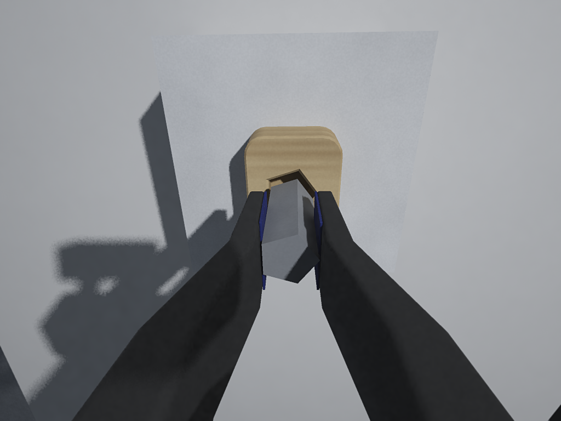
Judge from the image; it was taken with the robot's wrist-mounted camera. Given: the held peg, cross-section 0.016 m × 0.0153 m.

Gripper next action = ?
It's lined up and straight, so guide it straight in.
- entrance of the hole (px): (290, 195)
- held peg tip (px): (290, 199)
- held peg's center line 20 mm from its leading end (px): (289, 227)
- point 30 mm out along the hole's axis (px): (290, 238)
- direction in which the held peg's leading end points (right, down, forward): [0.03, -0.47, 0.88]
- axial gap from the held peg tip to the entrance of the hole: 3 mm
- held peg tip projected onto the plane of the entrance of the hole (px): (290, 195)
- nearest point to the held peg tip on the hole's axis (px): (290, 199)
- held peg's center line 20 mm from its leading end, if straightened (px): (290, 226)
